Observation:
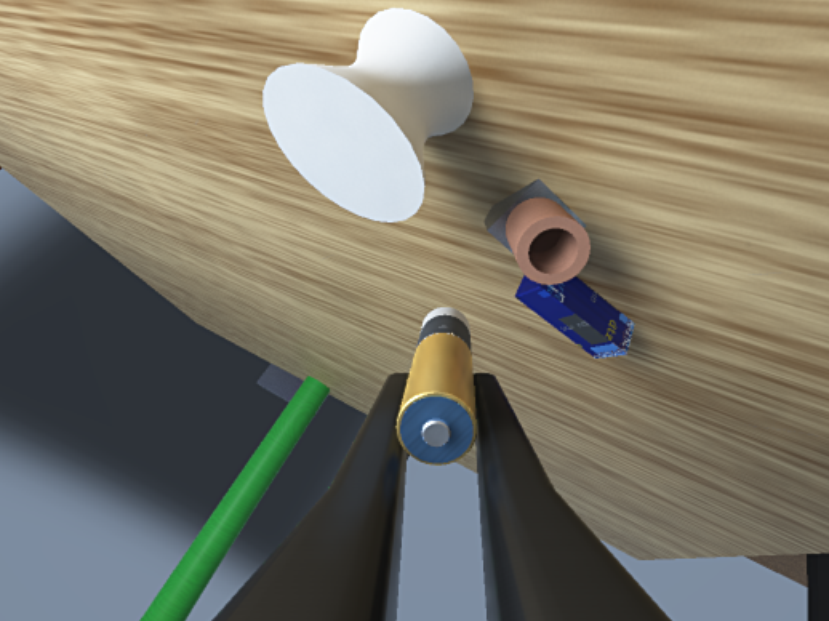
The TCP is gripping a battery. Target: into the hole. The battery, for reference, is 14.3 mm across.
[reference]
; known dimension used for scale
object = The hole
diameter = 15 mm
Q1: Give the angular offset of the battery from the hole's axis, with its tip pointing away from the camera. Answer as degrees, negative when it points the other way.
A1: 12

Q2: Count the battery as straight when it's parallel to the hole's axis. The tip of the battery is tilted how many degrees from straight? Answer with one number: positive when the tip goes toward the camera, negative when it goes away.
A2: -12°

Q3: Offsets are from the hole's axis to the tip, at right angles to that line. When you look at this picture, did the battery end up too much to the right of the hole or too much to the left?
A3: left

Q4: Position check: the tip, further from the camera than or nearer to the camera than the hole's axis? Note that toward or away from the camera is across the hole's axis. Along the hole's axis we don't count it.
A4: Further

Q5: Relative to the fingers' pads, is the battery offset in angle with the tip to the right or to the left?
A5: Right

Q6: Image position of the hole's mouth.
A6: (553, 251)

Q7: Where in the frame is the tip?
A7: (445, 329)

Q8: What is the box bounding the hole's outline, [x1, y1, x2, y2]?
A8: [528, 228, 578, 274]

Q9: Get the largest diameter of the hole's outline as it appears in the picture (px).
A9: 51

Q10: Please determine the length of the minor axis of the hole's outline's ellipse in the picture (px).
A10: 44

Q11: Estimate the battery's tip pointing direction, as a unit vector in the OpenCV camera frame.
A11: [0.04, -0.17, 0.99]

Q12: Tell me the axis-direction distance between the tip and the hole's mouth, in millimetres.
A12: 10.3

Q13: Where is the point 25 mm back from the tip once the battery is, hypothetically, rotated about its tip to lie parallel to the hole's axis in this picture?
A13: (447, 386)

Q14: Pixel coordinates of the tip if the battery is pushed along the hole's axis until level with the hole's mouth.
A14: (445, 312)
